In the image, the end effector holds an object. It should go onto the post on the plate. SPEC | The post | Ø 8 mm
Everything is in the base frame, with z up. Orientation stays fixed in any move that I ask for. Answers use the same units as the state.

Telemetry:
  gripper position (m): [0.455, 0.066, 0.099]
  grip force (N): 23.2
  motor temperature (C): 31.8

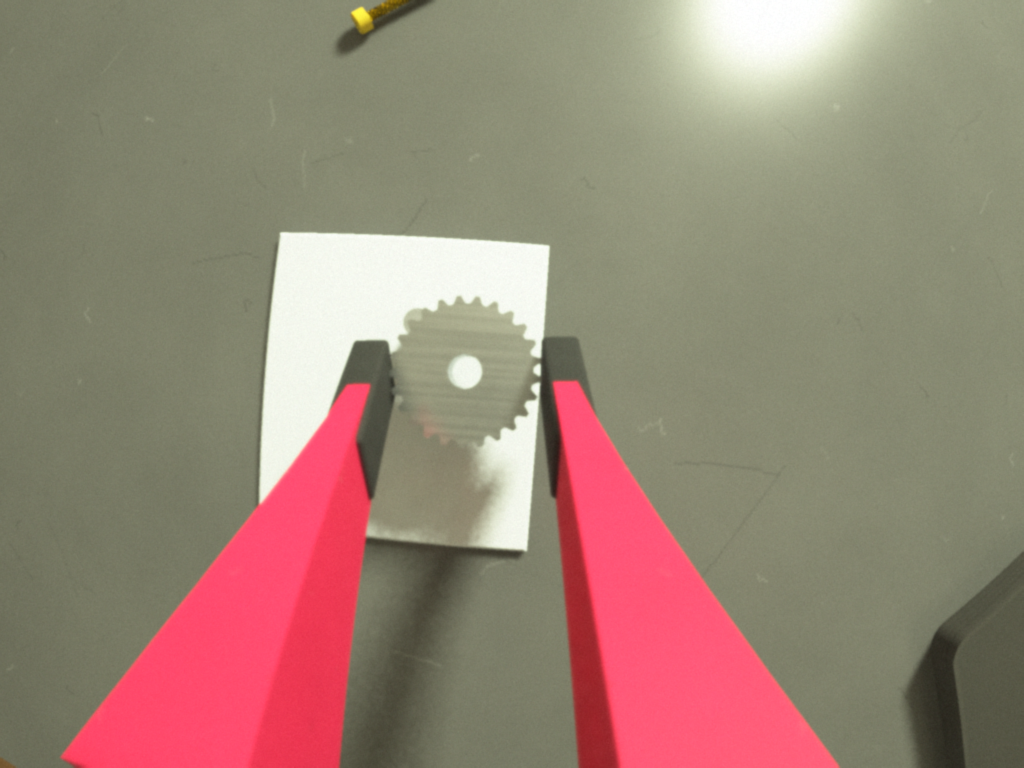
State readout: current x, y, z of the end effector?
[0.455, 0.066, 0.099]
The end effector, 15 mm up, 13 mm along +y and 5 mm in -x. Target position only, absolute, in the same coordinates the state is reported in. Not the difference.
[0.450, 0.079, 0.114]
